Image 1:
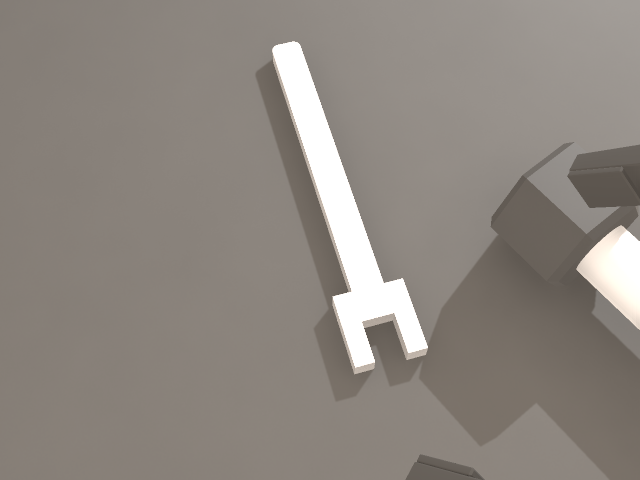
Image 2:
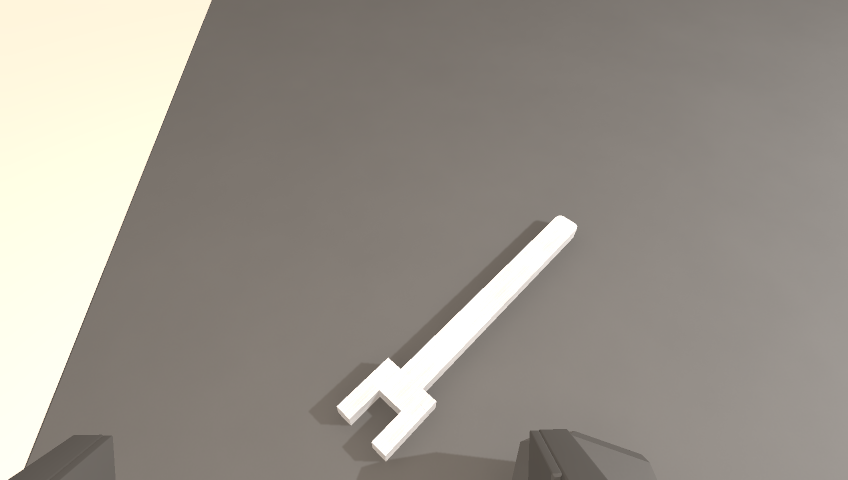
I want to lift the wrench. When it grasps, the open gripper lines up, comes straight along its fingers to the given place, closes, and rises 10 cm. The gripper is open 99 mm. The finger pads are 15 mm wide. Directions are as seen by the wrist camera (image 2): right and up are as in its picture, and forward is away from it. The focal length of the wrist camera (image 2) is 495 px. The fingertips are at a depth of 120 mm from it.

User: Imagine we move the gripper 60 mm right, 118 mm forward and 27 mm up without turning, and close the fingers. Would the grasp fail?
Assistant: Yes

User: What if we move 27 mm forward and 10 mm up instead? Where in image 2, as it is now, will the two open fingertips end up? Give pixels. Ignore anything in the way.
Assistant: (172, 390) and (509, 387)

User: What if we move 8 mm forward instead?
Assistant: (134, 451) and (522, 445)

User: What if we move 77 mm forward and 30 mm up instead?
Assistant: (237, 298) and (487, 298)

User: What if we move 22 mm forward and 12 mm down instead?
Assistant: (163, 471) and (512, 466)

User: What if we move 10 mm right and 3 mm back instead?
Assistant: (151, 470) and (574, 464)
